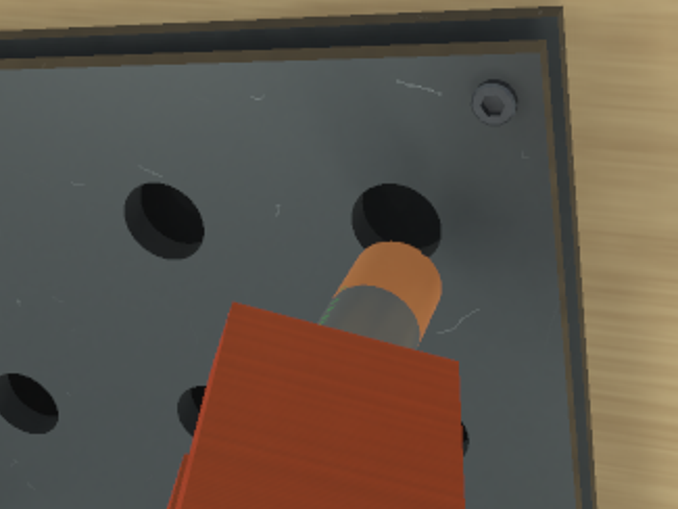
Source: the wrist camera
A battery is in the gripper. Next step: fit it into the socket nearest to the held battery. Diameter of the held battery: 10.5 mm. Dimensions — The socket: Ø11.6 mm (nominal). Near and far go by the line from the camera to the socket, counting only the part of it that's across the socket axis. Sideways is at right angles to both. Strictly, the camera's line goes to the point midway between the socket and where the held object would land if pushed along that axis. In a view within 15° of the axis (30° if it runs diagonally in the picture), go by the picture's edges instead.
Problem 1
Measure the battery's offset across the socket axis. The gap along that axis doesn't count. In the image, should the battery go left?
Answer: Yes
